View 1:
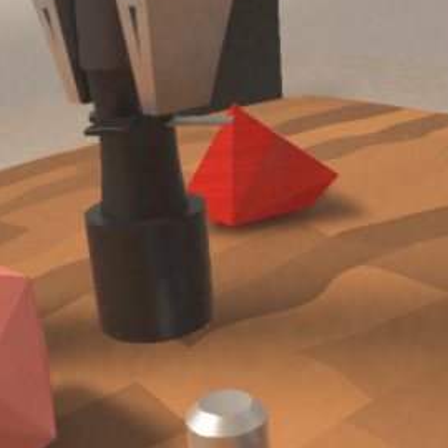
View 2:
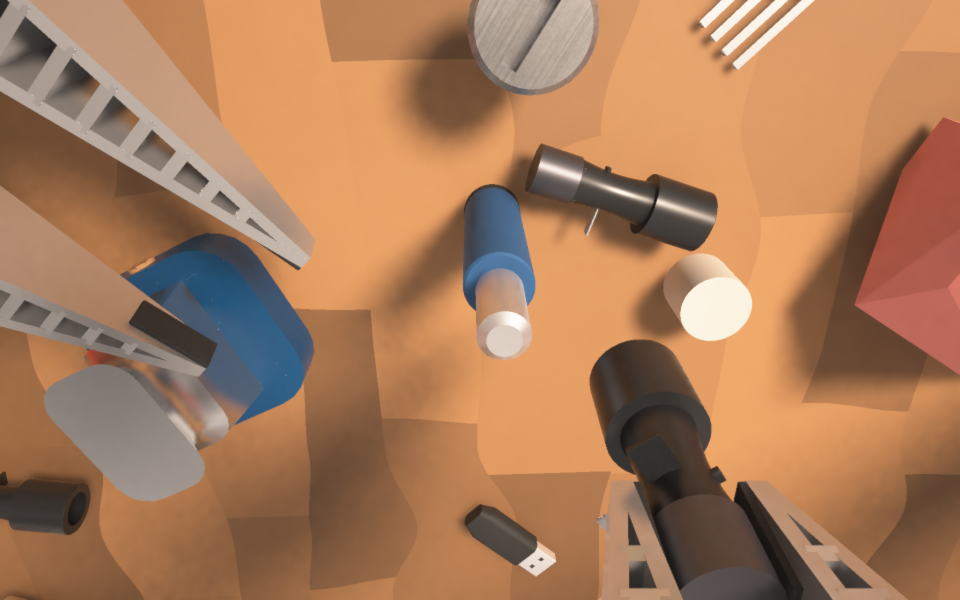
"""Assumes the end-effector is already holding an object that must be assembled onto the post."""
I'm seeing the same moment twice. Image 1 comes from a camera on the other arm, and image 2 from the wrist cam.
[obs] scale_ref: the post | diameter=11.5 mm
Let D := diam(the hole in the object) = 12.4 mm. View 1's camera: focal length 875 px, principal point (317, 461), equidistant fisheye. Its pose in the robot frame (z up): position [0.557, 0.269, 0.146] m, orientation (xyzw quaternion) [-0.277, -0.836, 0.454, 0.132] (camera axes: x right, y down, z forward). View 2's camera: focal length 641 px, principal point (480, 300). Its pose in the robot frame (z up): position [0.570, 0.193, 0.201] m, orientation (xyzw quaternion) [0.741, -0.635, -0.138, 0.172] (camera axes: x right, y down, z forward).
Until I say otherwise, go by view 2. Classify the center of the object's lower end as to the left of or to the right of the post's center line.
Right

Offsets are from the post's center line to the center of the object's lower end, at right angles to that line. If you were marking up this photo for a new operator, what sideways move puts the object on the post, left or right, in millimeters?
Left, 23.6 mm

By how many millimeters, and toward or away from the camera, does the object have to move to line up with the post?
15.2 mm toward the camera.

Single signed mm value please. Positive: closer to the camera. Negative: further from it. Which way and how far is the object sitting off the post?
-15.2

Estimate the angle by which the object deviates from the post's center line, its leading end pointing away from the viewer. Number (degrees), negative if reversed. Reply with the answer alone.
0.3

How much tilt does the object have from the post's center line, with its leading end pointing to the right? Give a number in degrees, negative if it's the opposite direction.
0.7
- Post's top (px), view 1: (225, 402)
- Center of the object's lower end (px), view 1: (157, 318)
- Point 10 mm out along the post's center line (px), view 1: (219, 337)
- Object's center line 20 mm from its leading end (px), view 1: (144, 201)
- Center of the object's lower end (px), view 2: (635, 378)
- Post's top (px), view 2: (504, 341)
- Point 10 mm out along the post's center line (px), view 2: (507, 366)
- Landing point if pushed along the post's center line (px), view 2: (632, 373)
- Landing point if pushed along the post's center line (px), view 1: (158, 330)

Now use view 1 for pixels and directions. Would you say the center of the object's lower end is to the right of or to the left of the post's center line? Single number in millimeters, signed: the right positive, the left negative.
-8.7

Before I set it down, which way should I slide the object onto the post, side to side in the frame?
Right
